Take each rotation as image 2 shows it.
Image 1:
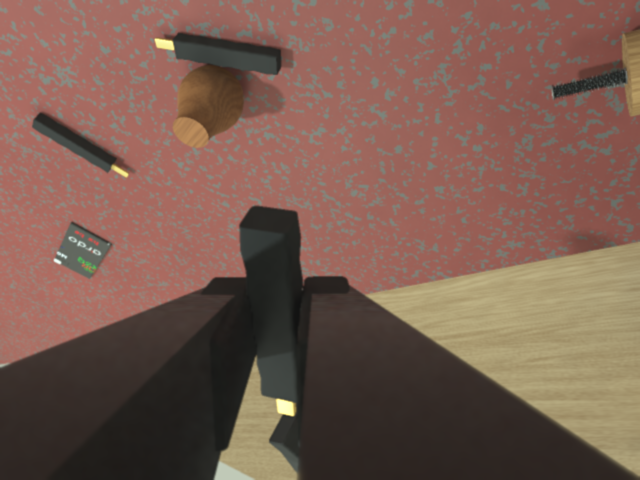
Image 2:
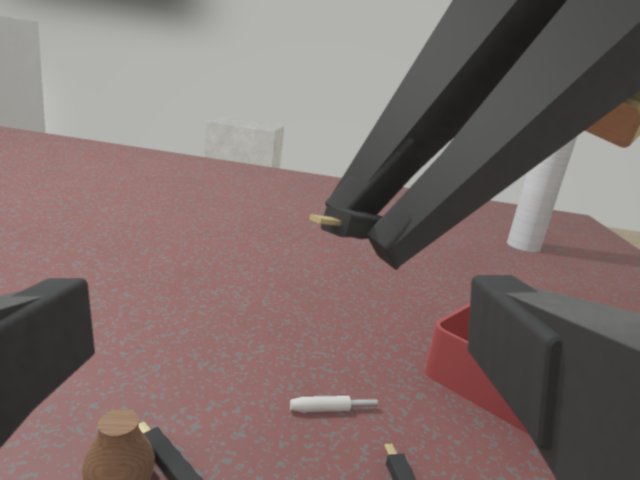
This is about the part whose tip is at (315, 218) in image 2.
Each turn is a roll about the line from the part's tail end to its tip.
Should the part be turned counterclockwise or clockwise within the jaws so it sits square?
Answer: clockwise

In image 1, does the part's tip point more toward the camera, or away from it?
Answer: away

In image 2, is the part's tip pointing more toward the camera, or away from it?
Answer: toward
